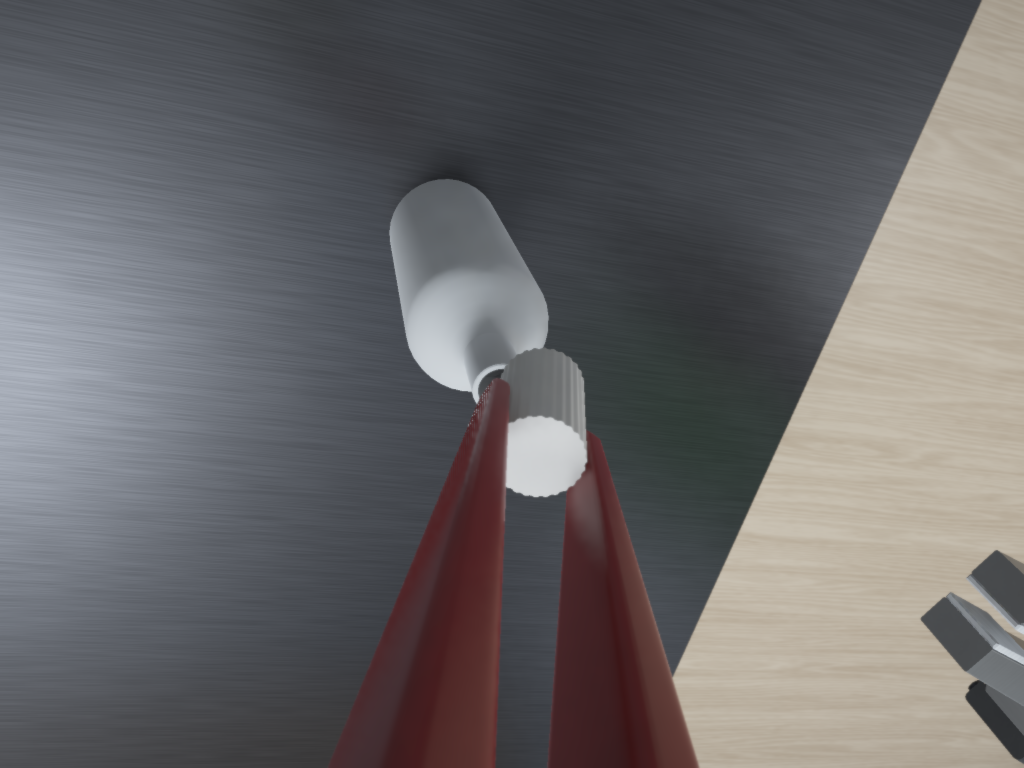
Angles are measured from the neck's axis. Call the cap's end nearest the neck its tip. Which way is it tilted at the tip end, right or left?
right
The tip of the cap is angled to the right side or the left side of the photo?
It is angled to the right side.
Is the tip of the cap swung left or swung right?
It's swung right.
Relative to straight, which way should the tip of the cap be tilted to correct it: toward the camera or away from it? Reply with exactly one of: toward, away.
toward
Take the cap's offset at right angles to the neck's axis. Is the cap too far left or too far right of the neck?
right
